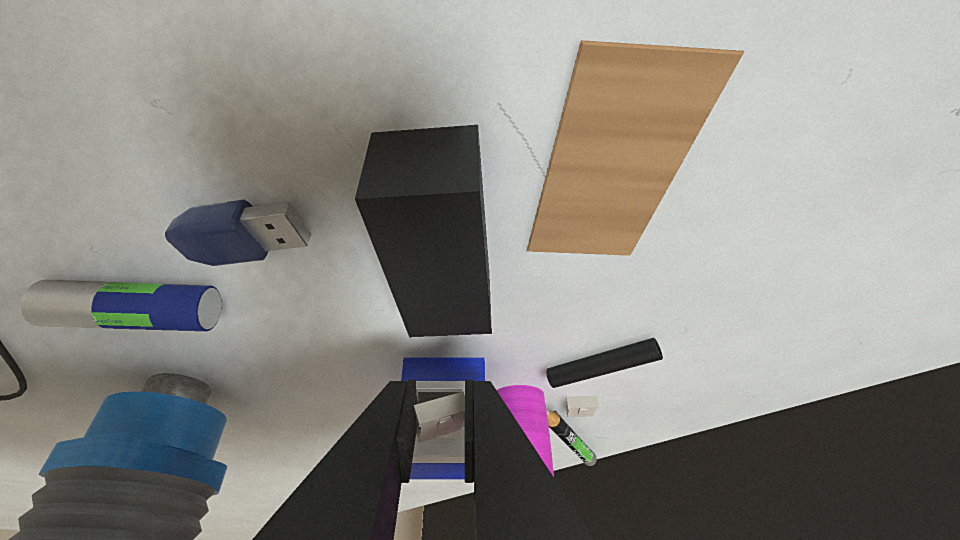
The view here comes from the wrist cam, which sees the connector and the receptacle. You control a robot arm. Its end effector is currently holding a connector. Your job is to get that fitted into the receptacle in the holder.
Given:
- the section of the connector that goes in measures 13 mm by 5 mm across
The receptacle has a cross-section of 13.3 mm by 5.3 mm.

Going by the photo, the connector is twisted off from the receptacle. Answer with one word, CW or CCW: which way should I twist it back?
CW
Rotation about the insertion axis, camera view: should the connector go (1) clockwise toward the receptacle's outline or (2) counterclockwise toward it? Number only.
1
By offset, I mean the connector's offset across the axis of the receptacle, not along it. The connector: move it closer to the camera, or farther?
Farther
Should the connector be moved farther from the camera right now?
Yes
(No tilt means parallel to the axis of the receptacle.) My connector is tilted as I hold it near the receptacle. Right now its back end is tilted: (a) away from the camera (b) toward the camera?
a
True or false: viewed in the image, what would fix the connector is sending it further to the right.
True
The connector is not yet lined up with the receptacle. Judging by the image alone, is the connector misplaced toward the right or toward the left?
Toward the left
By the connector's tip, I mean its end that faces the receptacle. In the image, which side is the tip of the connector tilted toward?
Left
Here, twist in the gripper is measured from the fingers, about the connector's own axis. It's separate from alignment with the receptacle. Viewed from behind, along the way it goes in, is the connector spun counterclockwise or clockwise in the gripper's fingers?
counterclockwise
